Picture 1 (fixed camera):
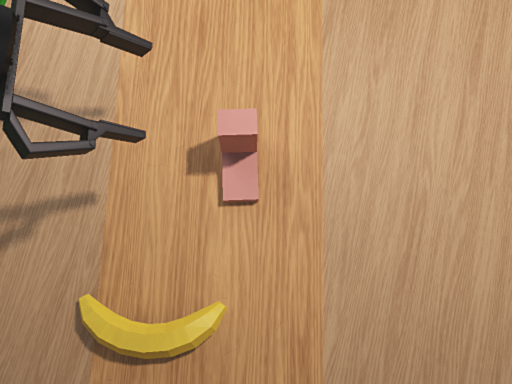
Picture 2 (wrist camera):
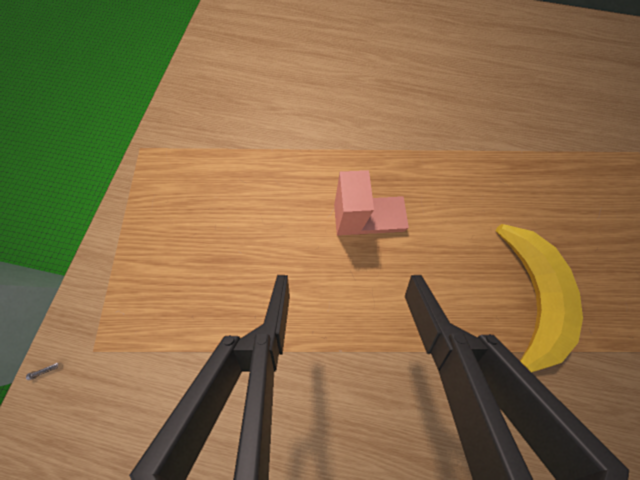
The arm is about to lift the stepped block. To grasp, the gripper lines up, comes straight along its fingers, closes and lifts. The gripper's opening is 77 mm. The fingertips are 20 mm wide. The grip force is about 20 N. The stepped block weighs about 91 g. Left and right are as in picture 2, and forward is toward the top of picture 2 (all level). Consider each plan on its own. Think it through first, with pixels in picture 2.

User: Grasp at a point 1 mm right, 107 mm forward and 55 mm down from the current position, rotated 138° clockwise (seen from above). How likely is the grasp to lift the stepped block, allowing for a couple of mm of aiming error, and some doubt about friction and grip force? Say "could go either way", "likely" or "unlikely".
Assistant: Open fingertips: [310, 204] and [366, 157]
Their height above the table: 49 mm
Way in: clear.
The fingers overlap it by 4 mm from their tips.
They meet a corner or a slope.
That's too steep for friction to hold.
Answer: unlikely

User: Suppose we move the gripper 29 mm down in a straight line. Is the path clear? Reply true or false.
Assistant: Path of the gripper's tip: [348, 285] to [343, 288]
Height above the table: 104 mm to 76 mm
Nothing is in the way.
Answer: true

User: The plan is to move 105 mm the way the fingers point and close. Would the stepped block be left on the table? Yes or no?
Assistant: Open fingertips: [299, 209] and [374, 210]
Their height above the table: 37 mm
Way in: clear.
The fingers overlap it by 30 mm from their tips.
Width at the pads: 26 mm
Once gripped, the pads press on it head-on.
Weight: about 91 g
Center of mass: [359, 209]
The pads can hold that.
Answer: No

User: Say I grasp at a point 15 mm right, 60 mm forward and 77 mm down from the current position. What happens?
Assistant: Open fingertips: [314, 232] and [388, 232]
Their height above the table: 27 mm
Way in: clear.
The fingers overlap it by 3 mm from their tips.
They meet a corner or a slope.
That's too steep for friction to hold.
Answer: It slips out as the fingers close.

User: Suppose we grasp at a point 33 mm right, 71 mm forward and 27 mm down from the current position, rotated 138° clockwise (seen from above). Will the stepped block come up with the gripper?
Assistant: Open fingertips: [347, 231] and [411, 175]
Their height above the table: 77 mm
Way in: clear.
The fingers overlap it by 6 mm from their tips.
They meet a corner or a slope.
That's too steep for friction to hold.
Answer: No

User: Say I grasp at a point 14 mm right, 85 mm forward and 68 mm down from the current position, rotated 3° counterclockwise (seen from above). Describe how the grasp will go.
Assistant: Open fingertips: [313, 208] and [388, 204]
Their height above the table: 36 mm
Way in: clear.
The fingers overlap it by 34 mm from their tips.
Width at the pads: 25 mm
Once gripped, the pads press on it head-on.
Weight: about 91 g
Center of mass: [359, 209]
The pads can hold that.
Answer: It's held firmly, and lifts cleanly.

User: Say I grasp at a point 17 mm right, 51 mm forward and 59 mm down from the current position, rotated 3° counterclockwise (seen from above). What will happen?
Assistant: Open fingertips: [316, 237] and [396, 233]
Their height above the table: 46 mm
Way in: clear.
Between the pads: nothing. They close 9 mm short of it.
Answer: The fingers miss it, and close on air.

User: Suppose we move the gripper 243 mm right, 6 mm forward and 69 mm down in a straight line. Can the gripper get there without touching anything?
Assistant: Path of the gripper's tip: [348, 285] to [594, 284]
Height above the table: 104 mm to 36 mm
Nothing is in the way.
Answer: Yes
